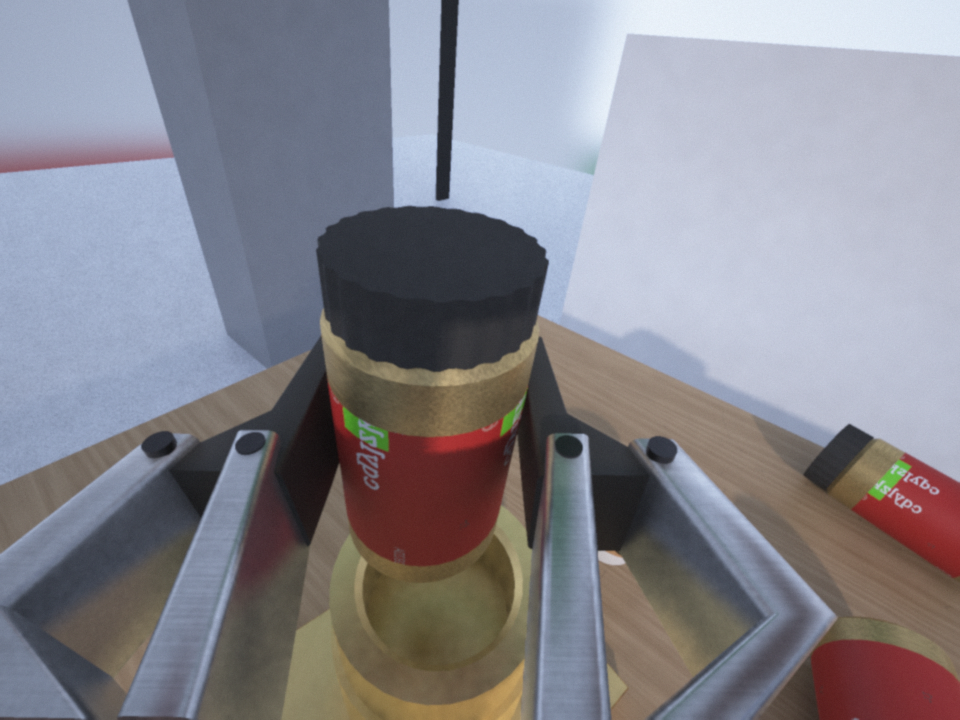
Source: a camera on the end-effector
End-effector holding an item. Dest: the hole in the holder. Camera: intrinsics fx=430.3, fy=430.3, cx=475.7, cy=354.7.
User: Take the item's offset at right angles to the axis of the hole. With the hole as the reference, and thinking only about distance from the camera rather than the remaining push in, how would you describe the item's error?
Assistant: Further from the camera than the target
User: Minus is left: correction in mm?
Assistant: 5.4 mm
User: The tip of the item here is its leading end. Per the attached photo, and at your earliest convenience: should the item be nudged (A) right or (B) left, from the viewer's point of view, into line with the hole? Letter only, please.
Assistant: A
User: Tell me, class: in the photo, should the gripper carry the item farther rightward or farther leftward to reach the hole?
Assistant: It should carry it farther rightward.
